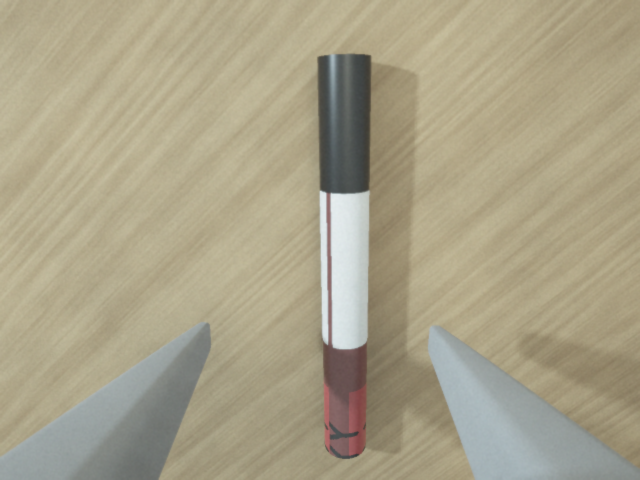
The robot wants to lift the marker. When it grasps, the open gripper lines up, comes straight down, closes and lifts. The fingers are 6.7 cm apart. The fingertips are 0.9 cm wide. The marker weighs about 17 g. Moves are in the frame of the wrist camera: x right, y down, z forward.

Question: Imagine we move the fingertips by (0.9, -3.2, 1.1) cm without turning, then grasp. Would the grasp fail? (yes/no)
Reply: no
